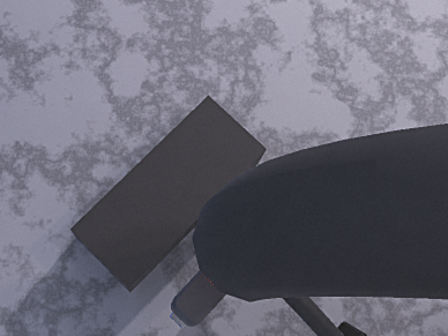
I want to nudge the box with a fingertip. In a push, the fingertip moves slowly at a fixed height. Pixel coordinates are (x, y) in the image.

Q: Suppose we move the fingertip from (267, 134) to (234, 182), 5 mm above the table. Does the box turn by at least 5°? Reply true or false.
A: true
